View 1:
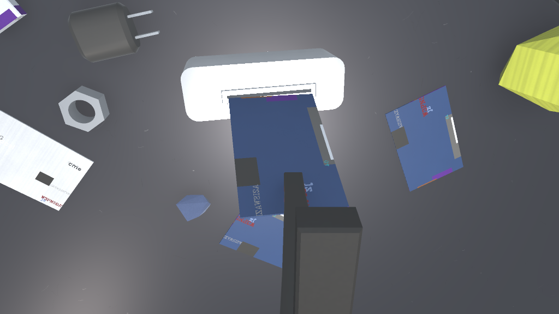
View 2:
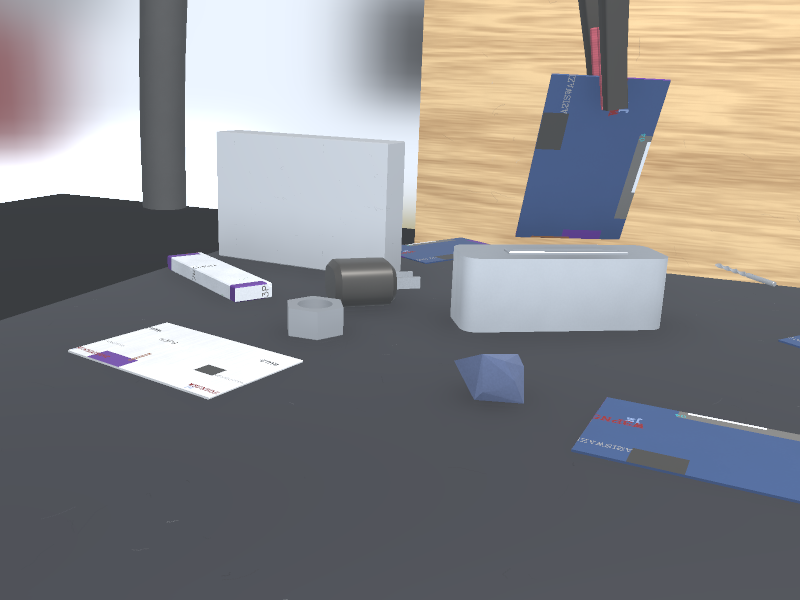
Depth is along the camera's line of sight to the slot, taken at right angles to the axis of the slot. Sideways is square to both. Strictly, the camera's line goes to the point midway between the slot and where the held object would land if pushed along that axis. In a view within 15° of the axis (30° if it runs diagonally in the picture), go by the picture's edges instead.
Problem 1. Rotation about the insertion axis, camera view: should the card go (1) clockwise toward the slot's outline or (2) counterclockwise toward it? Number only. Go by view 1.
2

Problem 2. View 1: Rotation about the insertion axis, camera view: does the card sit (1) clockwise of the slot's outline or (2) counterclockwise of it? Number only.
1

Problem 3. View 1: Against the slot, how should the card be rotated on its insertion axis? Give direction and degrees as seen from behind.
Anticlockwise 2°

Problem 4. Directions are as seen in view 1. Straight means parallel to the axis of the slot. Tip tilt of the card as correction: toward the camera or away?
As correction, the tip should be tilted 23° away from the camera.

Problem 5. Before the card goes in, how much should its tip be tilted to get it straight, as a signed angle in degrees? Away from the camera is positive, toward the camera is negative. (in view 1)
+23°
